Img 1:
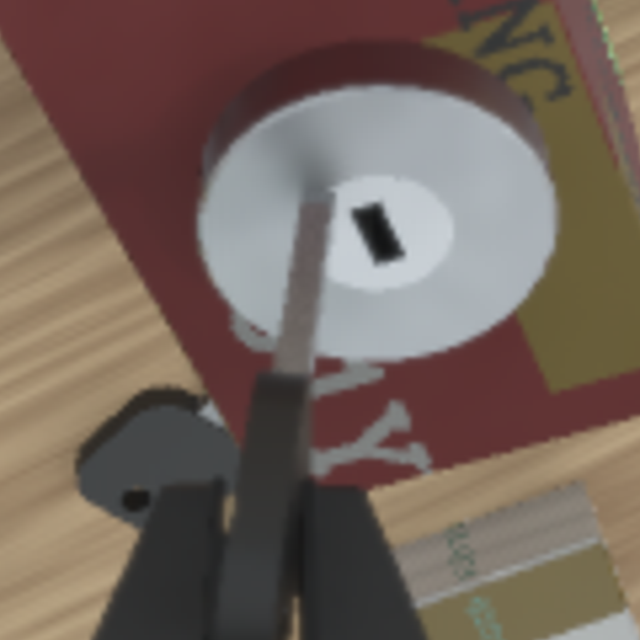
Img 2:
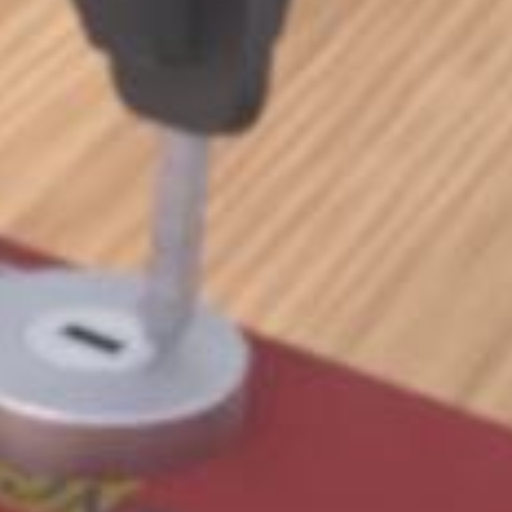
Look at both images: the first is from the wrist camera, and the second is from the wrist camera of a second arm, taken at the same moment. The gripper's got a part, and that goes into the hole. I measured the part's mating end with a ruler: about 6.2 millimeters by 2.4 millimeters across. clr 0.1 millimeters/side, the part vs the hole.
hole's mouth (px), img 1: (377, 233)
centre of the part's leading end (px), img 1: (320, 197)
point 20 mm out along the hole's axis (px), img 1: (390, 432)
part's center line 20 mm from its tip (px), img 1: (286, 425)
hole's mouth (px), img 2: (92, 339)
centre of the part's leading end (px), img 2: (161, 342)
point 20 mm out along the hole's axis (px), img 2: (107, 134)
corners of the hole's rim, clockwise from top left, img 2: (55, 333), (72, 323), (129, 345), (112, 355)
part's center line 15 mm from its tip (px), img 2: (176, 178)
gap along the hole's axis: 1 mm
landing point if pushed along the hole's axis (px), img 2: (161, 348)
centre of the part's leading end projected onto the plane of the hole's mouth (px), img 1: (320, 191)
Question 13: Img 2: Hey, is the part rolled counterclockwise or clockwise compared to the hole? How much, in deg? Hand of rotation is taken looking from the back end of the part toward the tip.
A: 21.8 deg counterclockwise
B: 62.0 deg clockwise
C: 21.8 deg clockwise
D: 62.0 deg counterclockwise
C
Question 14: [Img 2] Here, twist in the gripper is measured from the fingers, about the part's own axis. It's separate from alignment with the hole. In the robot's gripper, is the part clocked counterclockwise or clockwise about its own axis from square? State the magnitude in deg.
1.4 deg counterclockwise
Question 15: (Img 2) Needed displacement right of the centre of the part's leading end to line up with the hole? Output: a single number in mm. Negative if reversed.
-6
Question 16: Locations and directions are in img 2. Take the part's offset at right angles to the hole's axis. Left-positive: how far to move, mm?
6 mm
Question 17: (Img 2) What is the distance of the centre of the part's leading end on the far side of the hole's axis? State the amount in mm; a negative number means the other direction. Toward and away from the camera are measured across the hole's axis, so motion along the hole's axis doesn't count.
-1
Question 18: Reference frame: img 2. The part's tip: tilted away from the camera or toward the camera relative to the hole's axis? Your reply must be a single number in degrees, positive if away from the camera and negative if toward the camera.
-12.7
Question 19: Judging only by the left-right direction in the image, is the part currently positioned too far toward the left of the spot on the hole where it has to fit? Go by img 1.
Yes
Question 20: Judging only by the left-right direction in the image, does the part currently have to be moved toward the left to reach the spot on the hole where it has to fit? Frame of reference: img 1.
No
